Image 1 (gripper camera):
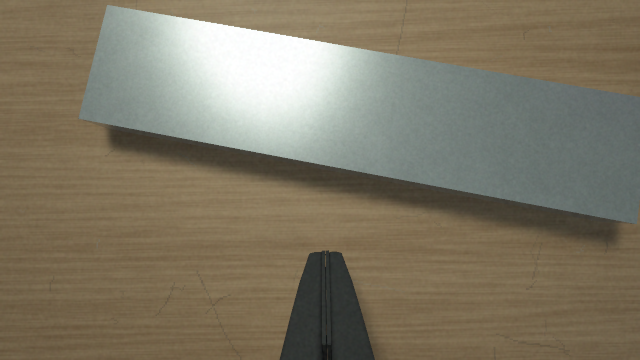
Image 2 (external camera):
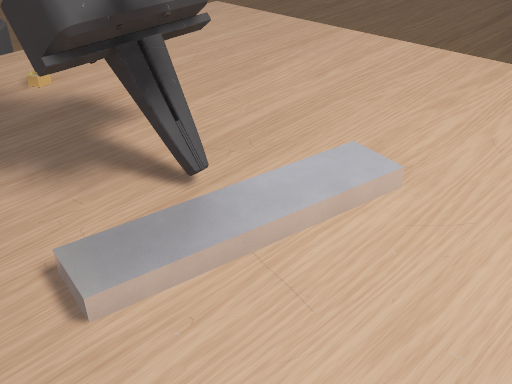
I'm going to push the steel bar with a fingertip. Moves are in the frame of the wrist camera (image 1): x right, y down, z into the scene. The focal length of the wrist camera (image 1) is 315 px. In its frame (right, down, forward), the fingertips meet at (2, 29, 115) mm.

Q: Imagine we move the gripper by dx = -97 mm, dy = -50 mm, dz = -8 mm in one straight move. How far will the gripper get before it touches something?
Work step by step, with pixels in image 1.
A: Path of the gripper's tip: (325, 259) to (39, 117)
Height above the table: 9 mm to 23 mm
Nothing is in the way.
Answer: All the way

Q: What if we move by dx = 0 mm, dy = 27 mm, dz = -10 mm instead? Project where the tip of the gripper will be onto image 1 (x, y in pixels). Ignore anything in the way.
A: (326, 349)

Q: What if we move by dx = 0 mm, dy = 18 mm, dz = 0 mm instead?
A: (325, 308)
